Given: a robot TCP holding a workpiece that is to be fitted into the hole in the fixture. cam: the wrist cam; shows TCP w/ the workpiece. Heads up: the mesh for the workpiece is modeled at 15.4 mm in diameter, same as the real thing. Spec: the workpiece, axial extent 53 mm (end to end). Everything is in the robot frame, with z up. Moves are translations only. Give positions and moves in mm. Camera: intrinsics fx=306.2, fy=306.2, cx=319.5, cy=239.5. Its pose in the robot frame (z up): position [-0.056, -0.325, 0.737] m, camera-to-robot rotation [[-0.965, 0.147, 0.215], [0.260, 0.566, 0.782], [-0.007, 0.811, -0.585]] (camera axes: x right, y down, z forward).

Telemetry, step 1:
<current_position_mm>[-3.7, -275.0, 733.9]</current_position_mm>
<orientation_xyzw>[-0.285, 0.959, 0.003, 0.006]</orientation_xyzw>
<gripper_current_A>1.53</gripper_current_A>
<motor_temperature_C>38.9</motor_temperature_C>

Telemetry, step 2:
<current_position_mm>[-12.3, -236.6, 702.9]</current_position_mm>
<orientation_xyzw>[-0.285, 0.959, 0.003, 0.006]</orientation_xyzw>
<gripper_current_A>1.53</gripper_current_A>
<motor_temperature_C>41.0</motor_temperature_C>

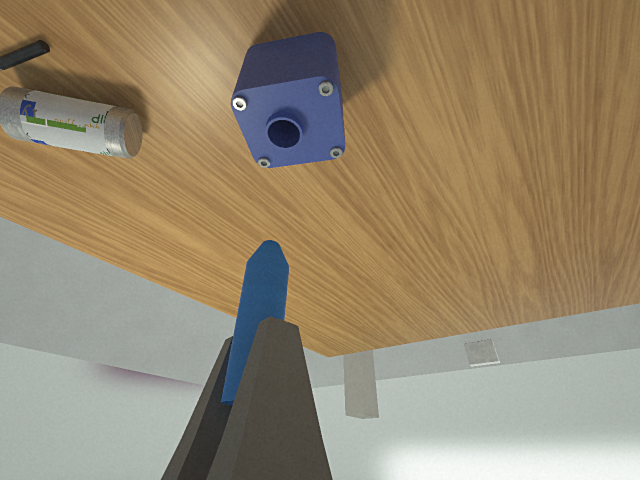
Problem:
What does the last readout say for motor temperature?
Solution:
41.0 C

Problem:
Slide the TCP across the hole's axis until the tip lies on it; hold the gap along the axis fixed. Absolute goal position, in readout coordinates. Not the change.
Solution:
[-12.2, -237.0, 702.9]

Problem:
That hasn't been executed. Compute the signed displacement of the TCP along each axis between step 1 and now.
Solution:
[-8.6, 38.4, -31.0]
